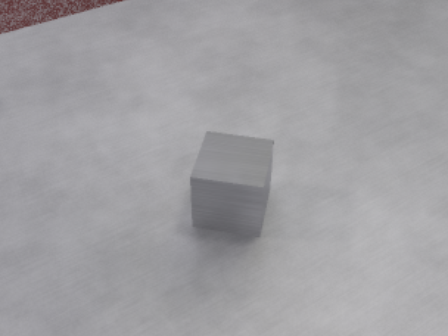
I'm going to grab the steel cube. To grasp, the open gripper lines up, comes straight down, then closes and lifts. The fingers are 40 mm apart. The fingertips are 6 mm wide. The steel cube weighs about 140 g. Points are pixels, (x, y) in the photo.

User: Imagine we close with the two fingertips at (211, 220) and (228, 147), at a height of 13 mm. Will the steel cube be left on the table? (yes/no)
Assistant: no
